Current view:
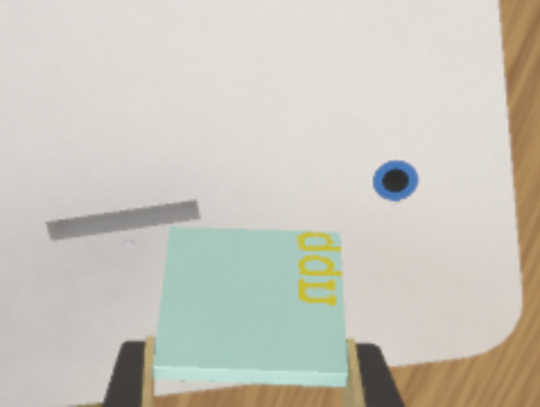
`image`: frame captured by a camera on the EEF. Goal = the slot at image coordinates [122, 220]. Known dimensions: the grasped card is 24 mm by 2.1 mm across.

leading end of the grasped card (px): (254, 234)
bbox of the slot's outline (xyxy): [45, 199, 201, 241]
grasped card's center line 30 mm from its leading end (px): (250, 367)
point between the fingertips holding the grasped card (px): (249, 362)
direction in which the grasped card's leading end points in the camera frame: [0.06, -0.62, 0.79]
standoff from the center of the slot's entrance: 28.4 mm
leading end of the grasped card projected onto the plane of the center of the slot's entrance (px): (259, 145)
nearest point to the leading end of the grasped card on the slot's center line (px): (102, 314)
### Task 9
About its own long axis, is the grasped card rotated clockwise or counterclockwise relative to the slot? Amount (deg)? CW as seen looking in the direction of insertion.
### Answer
clockwise, 12 deg
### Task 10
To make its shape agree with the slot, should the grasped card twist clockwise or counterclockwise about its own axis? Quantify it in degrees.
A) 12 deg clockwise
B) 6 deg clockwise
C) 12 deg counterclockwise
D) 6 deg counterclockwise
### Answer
C
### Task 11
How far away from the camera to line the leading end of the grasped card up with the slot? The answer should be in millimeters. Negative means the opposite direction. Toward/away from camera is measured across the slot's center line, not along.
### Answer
17.1
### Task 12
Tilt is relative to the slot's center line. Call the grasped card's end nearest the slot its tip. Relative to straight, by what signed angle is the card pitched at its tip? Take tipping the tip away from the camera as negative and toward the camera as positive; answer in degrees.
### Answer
+3°
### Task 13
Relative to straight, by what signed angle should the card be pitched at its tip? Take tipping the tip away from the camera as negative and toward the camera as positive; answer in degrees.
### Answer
-3°
